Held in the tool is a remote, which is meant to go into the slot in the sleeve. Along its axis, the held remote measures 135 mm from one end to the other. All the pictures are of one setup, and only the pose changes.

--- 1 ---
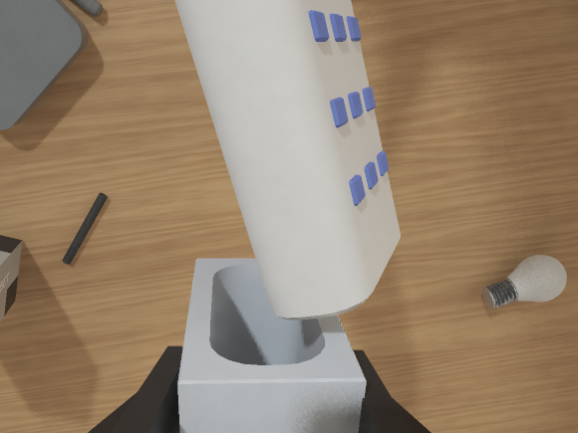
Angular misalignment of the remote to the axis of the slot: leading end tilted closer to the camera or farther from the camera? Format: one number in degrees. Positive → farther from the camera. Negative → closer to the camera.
-4
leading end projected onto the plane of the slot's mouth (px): (340, 304)
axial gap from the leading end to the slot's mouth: 6.8 mm

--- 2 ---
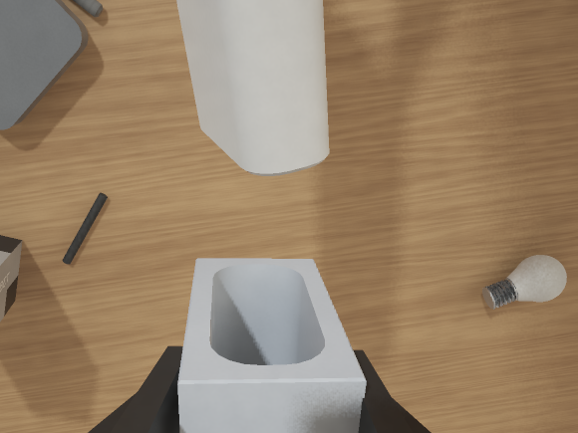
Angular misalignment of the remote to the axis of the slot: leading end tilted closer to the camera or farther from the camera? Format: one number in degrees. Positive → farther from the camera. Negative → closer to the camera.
+11
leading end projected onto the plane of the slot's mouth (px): (256, 260)
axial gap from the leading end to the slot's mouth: 27.6 mm

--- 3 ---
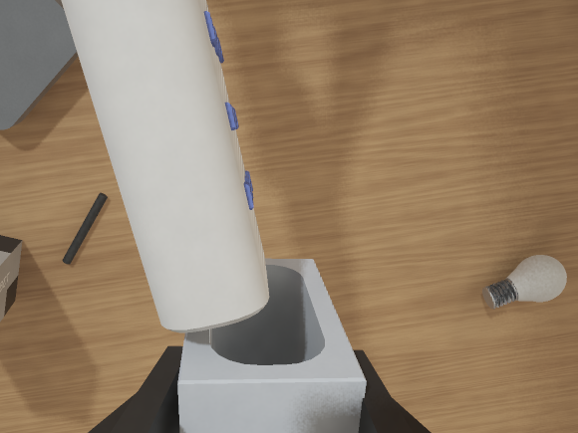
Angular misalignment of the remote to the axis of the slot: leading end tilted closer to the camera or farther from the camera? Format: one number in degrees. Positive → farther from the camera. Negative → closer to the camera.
-7
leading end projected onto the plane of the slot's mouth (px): (221, 309)
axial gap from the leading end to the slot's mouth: 4.4 mm

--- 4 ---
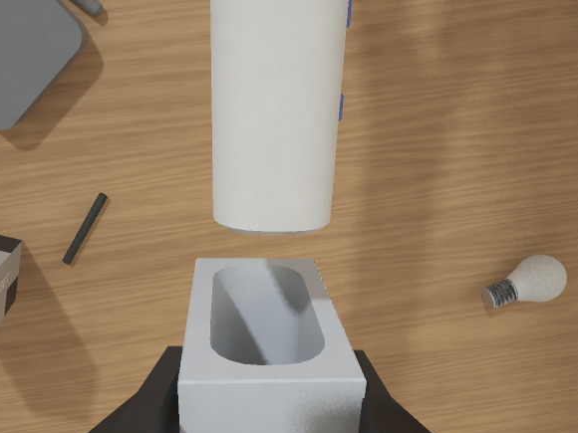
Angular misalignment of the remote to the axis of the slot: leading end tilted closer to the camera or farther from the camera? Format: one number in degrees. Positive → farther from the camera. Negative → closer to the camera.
0
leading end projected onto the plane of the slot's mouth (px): (262, 304)
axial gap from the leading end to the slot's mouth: 20.7 mm

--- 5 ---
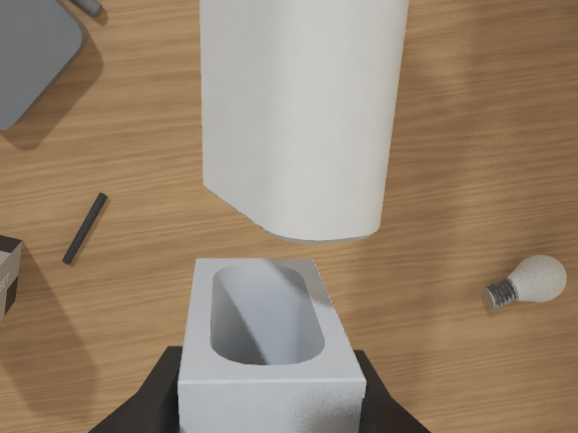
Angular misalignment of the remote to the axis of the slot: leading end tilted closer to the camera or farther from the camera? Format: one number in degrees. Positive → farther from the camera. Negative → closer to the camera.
0
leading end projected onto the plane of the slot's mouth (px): (275, 315)
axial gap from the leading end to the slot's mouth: 21.0 mm

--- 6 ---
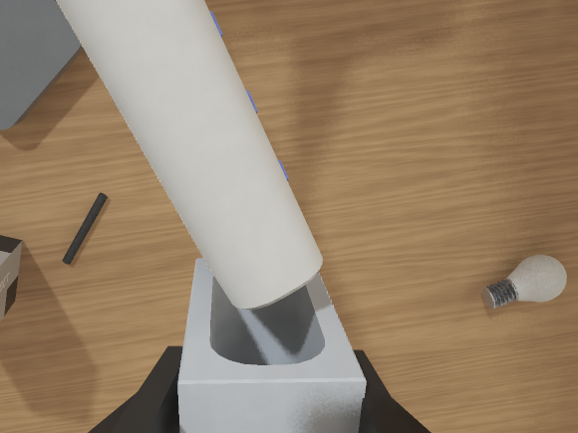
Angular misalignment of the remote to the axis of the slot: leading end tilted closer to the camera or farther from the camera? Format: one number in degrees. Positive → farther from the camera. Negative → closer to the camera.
+2
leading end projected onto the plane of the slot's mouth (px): (258, 291)
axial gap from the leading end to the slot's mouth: 6.2 mm

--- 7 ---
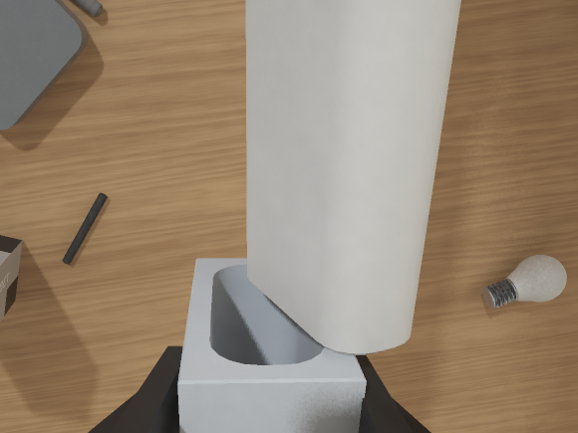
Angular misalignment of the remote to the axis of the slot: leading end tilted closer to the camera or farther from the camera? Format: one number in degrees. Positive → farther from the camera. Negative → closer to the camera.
+1
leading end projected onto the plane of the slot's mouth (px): (319, 304)
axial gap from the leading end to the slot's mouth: 0.4 mm

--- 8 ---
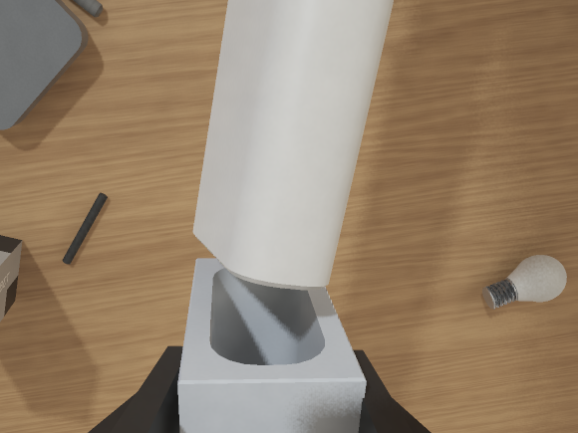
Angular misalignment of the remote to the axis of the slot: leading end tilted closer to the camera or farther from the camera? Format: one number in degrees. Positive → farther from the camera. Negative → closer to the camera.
-9
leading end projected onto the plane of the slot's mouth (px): (251, 300)
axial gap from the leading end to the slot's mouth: 9.0 mm
